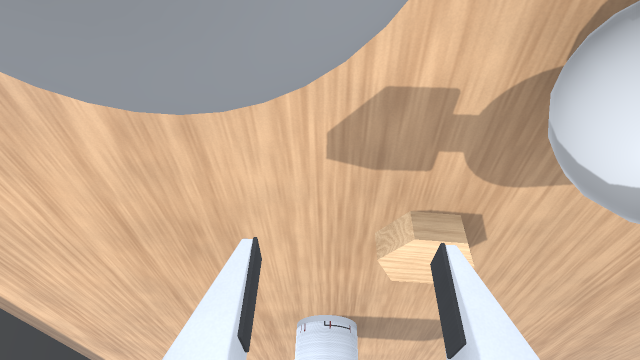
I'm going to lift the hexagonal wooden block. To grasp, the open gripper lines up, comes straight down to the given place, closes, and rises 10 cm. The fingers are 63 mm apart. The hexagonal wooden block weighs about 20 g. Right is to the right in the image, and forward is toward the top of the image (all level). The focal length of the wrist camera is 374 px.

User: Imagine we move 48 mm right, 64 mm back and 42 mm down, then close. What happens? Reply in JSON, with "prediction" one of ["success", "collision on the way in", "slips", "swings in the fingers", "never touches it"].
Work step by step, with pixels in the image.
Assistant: Open fingertips: (369, 241) and (482, 245)
Their height above the table: 6 mm
Way in: clear.
The fingers overlap it by 11 mm from their tips.
Width at the pads: 53 mm
Once gripped, the pads press on it head-on.
Weight: about 20 g
Center of mass: (423, 249), 2 mm horizontally from the middle of where it's gripped
The pads can hold that.
Answer: {"prediction": "success"}

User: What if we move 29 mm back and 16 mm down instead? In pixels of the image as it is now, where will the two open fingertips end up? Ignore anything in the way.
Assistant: (272, 249) and (413, 254)

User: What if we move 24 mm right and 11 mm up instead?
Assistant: (324, 279) and (510, 284)
